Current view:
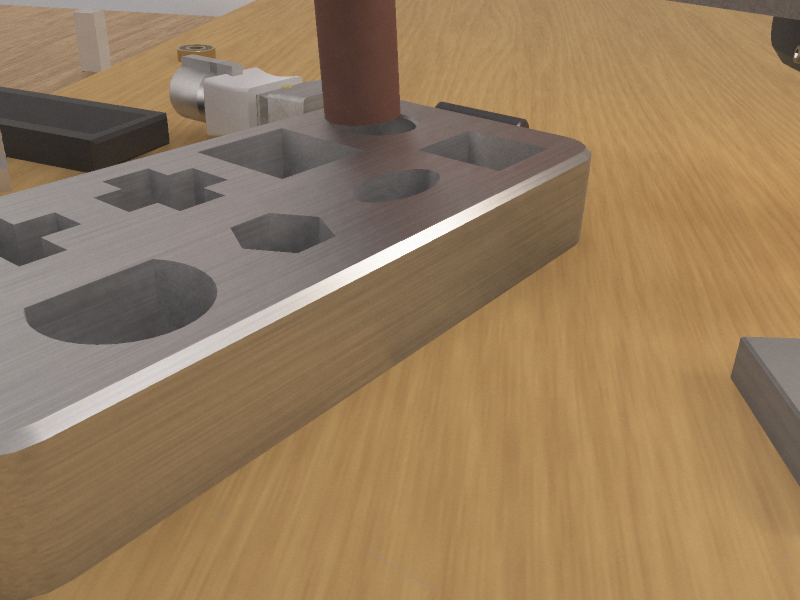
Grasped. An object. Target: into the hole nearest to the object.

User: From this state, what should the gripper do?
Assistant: Swing the object's back end 4° to the right, pivoting on its bottom. Move the object 3 mm to the right and 5 mm toward the viewer. Then push it straight in.
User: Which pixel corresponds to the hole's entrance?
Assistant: (374, 122)
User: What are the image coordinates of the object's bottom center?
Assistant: (362, 114)
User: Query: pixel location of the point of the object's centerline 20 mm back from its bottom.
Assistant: (357, 44)
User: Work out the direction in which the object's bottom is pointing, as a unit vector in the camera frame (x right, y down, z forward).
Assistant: [0.05, 0.88, 0.48]
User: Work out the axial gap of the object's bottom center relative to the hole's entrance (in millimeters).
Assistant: 1
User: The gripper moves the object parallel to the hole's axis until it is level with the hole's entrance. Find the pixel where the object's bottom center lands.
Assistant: (362, 118)
